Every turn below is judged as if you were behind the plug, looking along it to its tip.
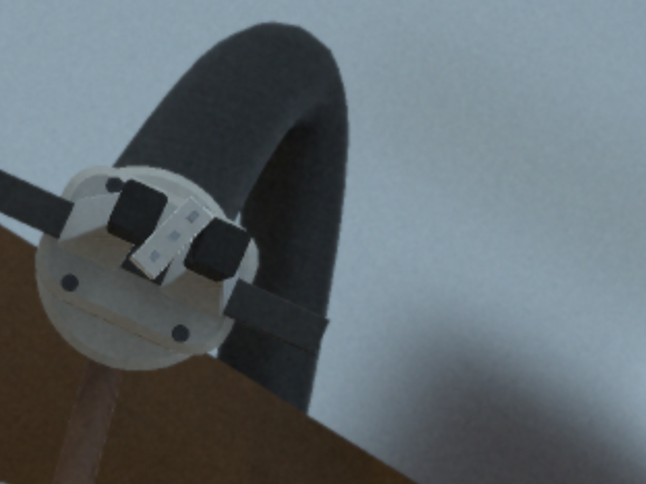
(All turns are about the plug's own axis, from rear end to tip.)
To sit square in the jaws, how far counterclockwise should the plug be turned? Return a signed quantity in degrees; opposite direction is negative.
-20
